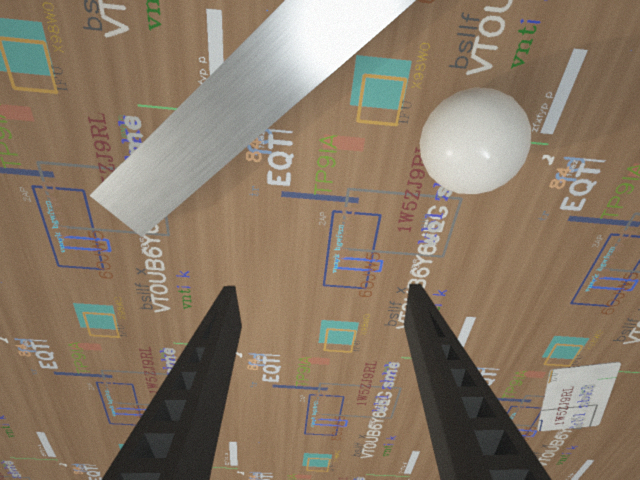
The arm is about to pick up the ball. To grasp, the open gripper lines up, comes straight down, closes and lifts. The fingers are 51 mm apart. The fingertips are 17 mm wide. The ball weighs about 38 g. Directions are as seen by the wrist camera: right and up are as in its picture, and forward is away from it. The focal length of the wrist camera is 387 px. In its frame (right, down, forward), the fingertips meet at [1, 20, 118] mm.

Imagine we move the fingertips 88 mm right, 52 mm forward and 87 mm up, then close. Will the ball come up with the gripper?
No.
